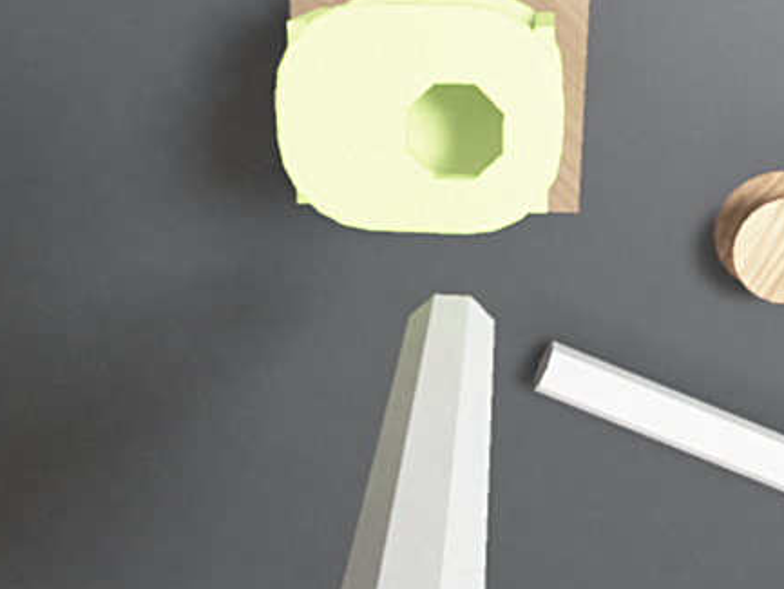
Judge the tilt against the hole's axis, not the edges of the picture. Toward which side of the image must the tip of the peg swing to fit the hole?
Right
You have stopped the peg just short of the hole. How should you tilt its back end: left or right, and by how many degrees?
Left, 2.5°
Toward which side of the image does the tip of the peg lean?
Left
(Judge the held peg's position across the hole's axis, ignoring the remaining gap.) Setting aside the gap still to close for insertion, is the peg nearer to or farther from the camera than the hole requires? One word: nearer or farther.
farther
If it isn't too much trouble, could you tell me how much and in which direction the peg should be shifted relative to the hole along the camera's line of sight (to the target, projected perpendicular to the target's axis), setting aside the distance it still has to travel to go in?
31.8 mm toward the camera
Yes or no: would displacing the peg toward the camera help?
Yes
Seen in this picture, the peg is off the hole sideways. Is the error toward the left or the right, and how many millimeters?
Toward the right, 9.4 mm
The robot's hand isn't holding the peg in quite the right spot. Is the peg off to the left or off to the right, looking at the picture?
It's off to the right.
